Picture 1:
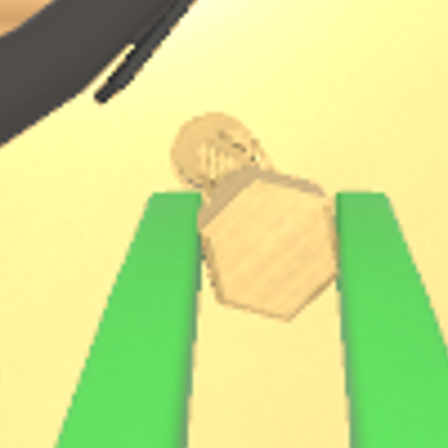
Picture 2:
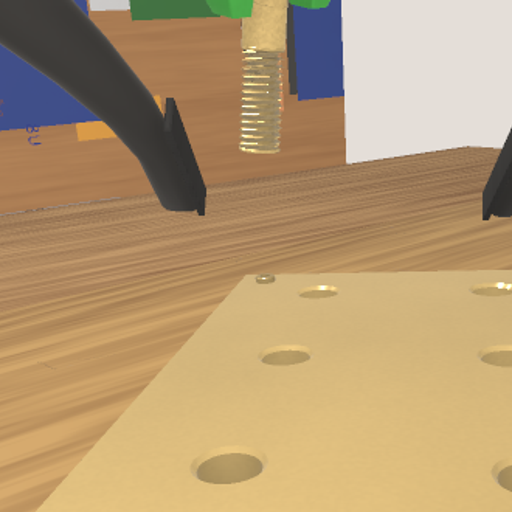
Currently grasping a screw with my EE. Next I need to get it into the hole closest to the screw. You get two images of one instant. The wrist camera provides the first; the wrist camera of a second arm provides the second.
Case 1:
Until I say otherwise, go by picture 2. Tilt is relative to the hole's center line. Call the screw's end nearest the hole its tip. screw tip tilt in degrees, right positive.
-7
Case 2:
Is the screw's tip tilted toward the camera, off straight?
No.
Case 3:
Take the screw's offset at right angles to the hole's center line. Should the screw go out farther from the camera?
No
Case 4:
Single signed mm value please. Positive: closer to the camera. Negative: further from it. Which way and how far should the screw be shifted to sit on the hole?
2.5
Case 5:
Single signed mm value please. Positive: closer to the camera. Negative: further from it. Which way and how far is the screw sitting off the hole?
-2.5
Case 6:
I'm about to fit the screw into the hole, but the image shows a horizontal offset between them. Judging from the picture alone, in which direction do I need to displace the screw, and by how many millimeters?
Right, 1.6 mm.
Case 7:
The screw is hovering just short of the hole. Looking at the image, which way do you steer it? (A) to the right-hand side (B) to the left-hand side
A
